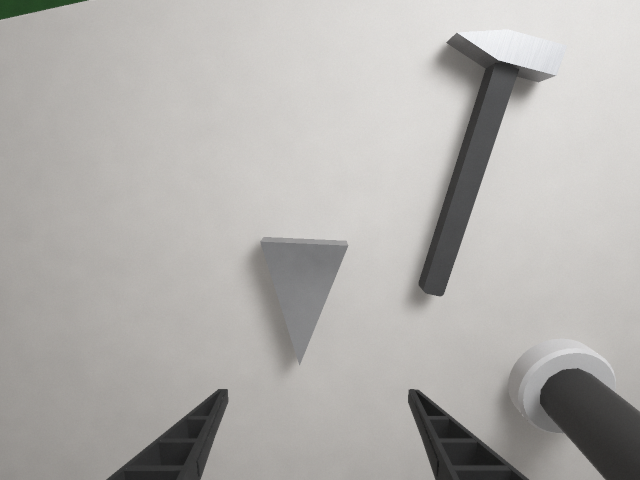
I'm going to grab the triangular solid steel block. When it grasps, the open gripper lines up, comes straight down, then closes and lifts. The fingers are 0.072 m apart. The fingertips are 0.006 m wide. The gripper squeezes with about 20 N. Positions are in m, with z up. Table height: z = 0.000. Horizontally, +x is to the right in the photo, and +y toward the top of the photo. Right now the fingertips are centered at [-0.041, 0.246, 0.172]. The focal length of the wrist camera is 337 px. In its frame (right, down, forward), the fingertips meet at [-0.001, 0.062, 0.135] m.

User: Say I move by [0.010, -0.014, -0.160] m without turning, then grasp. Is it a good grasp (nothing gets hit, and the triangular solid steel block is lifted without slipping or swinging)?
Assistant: No
